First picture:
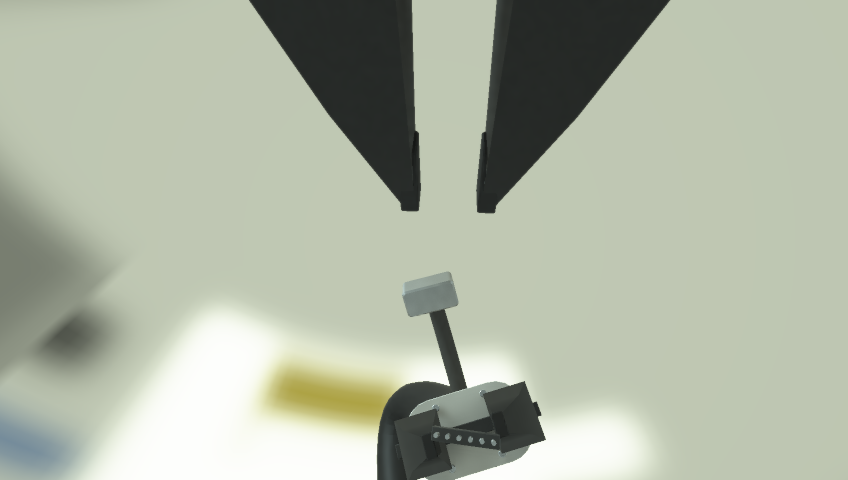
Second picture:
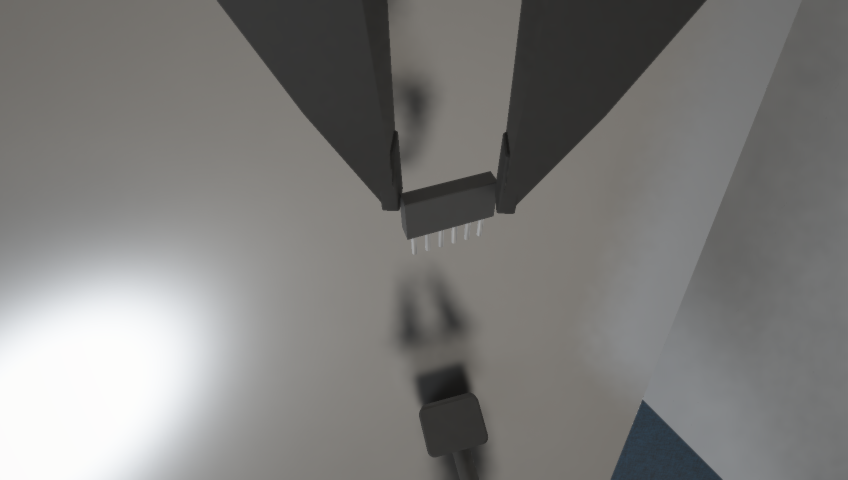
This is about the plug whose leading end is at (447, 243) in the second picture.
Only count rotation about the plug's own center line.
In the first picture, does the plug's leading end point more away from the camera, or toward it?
toward

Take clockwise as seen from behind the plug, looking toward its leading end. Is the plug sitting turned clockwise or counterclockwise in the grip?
counterclockwise

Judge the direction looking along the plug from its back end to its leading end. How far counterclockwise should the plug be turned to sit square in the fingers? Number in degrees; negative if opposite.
-22
